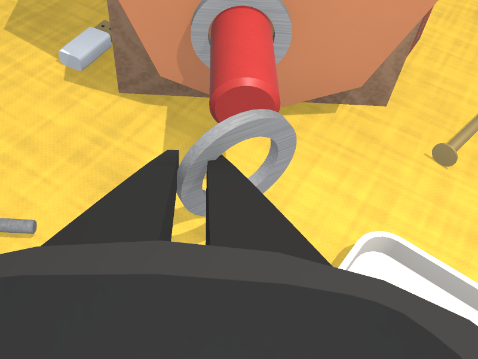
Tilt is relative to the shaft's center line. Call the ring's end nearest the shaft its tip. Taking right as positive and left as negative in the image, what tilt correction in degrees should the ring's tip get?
29°
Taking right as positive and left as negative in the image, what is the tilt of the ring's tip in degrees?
-29°
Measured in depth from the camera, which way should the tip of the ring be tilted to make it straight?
Away from the camera
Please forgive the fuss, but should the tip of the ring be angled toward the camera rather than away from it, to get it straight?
No
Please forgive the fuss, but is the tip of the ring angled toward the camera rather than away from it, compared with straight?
Yes
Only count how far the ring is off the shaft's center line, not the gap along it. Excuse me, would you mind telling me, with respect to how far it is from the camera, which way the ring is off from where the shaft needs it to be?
Too near the camera
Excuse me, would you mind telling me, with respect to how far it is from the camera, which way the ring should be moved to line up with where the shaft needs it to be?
Farther from the camera
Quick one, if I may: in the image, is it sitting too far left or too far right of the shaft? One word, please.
left
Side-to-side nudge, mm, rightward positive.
4.3 mm
